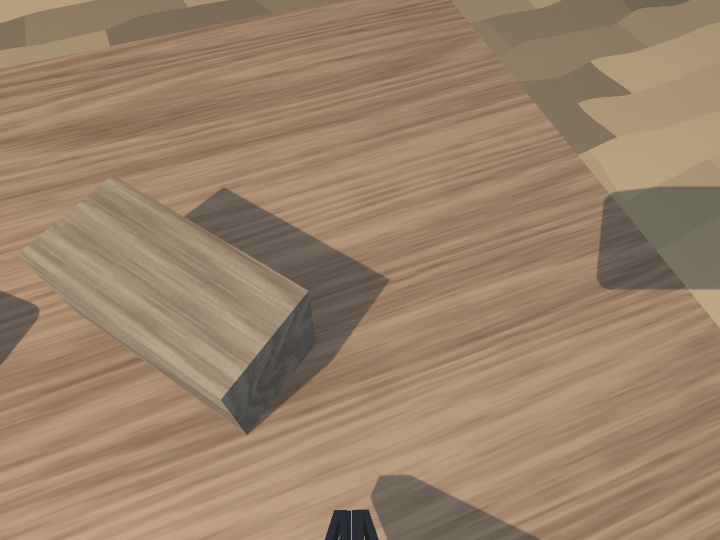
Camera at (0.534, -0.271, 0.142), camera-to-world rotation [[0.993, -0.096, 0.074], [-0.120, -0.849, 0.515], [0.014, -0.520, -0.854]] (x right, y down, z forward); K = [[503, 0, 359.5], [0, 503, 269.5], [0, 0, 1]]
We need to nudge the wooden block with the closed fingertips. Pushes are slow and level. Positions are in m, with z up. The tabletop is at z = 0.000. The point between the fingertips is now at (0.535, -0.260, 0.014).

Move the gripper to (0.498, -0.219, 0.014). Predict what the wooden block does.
It slides, and turns clockwise by about 10° (seen from above).
